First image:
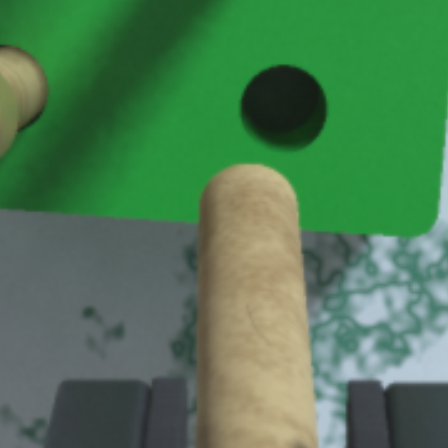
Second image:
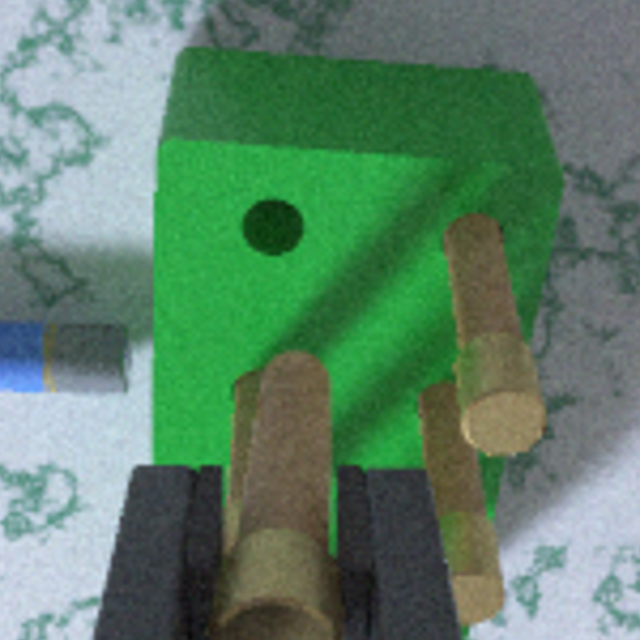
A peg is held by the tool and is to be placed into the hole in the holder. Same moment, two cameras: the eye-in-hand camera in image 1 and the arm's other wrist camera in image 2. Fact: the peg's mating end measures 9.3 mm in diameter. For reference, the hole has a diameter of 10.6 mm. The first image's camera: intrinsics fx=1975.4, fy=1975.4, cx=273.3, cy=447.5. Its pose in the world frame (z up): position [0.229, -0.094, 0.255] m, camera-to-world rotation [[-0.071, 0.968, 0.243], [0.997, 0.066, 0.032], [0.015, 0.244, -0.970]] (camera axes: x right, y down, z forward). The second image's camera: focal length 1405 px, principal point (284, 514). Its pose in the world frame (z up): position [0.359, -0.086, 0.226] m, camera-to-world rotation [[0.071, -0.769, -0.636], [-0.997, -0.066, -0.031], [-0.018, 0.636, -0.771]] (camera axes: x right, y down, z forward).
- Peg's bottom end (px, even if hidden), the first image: (247, 204)
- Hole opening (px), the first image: (283, 109)
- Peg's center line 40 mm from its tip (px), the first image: (256, 421)
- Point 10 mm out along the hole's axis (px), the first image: (285, 116)
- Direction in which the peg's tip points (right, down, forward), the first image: [-0.03, -0.52, 0.85]
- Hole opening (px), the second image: (273, 227)
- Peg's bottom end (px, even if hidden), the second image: (296, 382)
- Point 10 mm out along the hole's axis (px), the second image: (271, 257)
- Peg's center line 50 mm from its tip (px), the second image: (284, 523)
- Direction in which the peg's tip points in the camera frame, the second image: [0.03, -0.38, 0.93]
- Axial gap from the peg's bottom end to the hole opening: 52.8 mm
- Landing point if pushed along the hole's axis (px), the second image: (299, 201)
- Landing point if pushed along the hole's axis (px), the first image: (247, 150)
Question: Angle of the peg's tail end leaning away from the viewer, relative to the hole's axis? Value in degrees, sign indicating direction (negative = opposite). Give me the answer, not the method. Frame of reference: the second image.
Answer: -17
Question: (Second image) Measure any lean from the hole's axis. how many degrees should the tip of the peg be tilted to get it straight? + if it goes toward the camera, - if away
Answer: +17°
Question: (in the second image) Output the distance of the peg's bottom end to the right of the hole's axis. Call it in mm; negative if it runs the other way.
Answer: 4.2
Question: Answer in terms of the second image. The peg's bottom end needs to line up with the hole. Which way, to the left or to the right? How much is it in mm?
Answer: Left, 4.2 mm
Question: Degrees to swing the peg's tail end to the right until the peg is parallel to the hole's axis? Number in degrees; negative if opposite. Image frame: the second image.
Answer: 1
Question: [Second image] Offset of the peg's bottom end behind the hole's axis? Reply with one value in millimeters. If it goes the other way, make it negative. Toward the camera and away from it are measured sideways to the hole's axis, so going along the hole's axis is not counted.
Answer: -5.0
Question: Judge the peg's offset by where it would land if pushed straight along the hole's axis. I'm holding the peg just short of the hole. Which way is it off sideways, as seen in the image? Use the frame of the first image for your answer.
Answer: Left.
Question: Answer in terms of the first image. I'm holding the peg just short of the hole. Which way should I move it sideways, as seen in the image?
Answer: Right.
